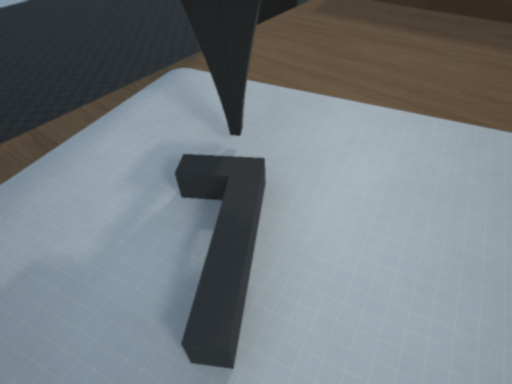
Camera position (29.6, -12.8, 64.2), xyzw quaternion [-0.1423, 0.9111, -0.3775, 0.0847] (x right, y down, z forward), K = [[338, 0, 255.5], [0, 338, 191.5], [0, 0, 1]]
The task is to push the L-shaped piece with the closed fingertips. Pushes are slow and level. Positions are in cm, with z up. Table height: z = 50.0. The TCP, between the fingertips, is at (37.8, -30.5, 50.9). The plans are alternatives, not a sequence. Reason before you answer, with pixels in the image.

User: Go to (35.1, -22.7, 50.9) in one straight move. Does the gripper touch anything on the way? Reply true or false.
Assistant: Path of the gripper's tip: (236, 132) to (229, 226)
Height above the table: 0.9 cm to 0.9 cm
After 3.6 cm, a finger hits the L-shaped piece at (239, 157).
Answer: true

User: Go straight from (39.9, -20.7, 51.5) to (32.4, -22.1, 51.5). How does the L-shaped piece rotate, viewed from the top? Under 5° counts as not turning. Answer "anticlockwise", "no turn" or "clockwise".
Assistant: Center of mass: (227, 225)
Path: (124, 226) to (276, 238)
Looking along the push, its line passes 1.0 cm right of the center of mass.
Pushing on the right turns it counterclockwise.
Answer: anticlockwise
